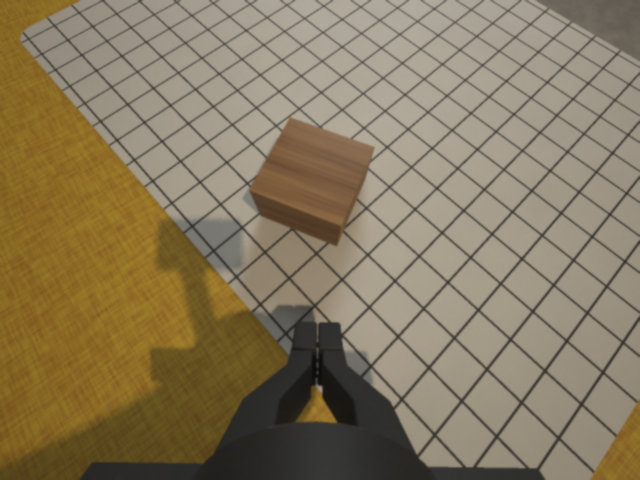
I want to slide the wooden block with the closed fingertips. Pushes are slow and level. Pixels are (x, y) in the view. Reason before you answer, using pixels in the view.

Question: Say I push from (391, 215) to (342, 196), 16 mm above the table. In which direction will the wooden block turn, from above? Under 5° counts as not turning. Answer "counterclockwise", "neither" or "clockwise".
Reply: Center of mass: (314, 183)
The line of the push goes through the center of mass.
That leaves almost no lever to turn it.
Answer: neither
